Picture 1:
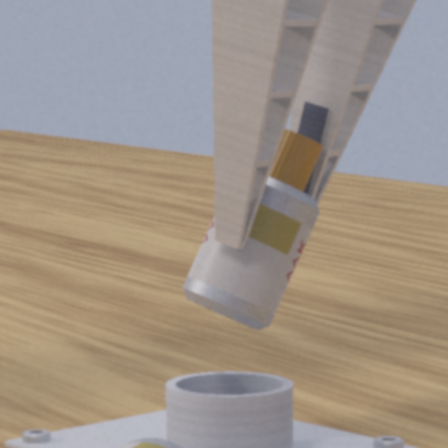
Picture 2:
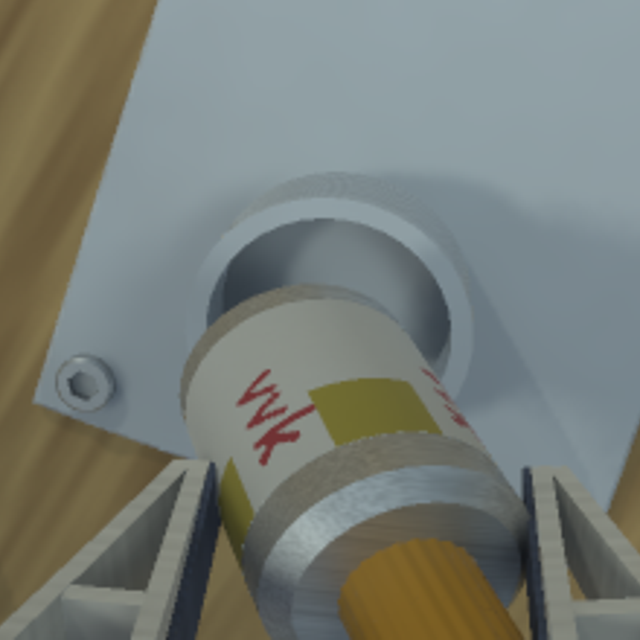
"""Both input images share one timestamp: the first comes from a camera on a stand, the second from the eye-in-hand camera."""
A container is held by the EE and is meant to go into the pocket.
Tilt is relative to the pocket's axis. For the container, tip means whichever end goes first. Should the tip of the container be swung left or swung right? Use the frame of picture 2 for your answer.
It should be swung right.
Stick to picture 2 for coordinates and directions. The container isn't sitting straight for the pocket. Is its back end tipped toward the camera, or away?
Away
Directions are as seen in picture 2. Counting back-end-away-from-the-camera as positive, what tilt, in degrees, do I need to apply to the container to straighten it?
-10 degrees
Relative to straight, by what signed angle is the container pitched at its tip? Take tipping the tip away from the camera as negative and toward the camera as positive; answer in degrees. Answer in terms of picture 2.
+10°
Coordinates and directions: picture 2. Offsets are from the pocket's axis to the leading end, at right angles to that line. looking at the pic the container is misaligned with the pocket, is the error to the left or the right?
to the left
